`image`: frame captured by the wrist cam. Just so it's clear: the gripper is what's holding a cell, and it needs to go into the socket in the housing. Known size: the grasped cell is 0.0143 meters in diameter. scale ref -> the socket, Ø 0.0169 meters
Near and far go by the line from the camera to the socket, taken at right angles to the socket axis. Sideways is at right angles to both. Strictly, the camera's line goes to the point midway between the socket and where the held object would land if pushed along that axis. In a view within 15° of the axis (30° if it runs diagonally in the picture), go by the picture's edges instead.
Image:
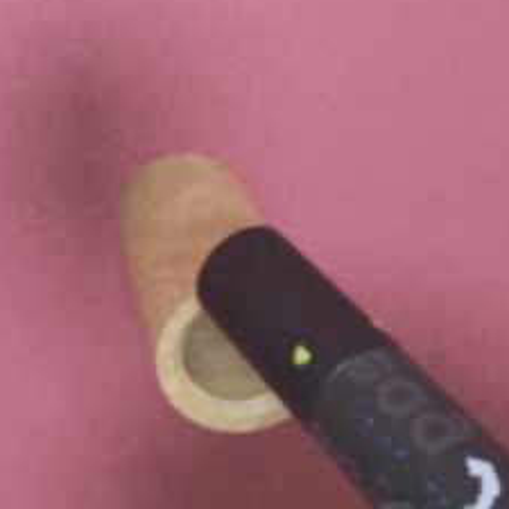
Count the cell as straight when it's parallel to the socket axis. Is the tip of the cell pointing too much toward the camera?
Yes
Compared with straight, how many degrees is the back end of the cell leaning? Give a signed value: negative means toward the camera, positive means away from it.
+15°
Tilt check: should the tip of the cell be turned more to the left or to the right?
right
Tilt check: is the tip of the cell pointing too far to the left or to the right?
left
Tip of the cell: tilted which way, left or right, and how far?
15° to the left
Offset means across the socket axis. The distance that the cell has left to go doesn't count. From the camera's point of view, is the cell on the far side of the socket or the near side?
The near side
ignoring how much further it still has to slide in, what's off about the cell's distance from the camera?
it's too close
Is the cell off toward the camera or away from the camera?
toward the camera
